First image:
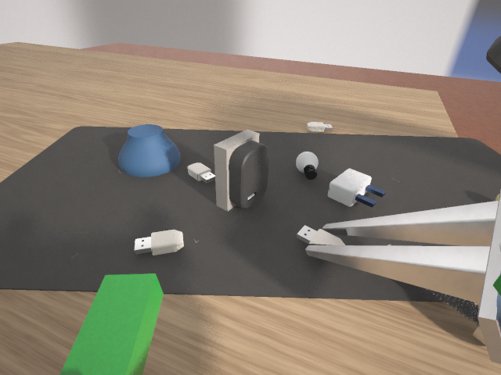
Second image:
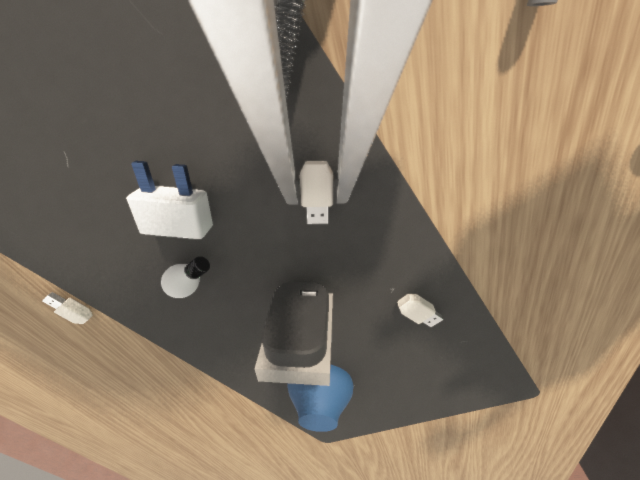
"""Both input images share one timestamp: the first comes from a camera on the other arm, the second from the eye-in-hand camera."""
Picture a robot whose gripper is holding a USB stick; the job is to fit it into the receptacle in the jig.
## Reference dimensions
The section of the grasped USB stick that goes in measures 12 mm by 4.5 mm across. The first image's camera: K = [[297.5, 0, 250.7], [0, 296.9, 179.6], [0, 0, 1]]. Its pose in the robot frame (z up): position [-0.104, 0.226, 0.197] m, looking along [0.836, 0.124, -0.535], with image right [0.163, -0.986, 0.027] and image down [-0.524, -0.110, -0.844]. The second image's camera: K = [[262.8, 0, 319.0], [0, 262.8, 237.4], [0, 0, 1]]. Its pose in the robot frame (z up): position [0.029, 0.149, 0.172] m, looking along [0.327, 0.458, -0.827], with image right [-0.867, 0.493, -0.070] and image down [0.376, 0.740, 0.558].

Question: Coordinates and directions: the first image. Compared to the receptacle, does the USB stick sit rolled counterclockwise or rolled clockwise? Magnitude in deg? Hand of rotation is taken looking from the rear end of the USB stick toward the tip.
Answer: counterclockwise, 5°

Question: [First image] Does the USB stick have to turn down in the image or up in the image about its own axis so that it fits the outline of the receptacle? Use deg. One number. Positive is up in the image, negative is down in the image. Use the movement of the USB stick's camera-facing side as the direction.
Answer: 5

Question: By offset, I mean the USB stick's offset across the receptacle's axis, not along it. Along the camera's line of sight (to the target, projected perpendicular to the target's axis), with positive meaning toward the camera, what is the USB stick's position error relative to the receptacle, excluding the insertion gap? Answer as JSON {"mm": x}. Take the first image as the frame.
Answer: {"mm": 2.0}

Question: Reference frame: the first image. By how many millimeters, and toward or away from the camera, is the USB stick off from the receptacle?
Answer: 2.0 mm toward the camera.

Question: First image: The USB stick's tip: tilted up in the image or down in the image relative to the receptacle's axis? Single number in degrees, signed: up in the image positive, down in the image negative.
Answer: 1

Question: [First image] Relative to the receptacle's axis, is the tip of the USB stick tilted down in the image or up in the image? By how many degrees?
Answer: up, 1°
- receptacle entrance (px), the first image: (252, 196)
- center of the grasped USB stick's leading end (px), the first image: (300, 231)
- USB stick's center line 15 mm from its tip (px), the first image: (317, 240)
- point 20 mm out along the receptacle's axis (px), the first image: (270, 205)
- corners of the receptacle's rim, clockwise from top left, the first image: (247, 197), (256, 191), (256, 195), (247, 202)
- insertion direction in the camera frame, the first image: [-0.79, -0.35, 0.51]
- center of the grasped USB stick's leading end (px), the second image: (317, 222)
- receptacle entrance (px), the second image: (308, 292)
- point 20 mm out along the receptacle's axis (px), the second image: (307, 270)
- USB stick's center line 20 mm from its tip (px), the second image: (316, 190)
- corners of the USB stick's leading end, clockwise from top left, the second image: (307, 220), (327, 219), (328, 223), (307, 224)
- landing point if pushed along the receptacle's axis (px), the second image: (319, 288)
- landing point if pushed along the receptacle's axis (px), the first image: (247, 204)

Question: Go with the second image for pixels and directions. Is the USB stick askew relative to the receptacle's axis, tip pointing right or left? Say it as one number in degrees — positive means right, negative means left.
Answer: 0
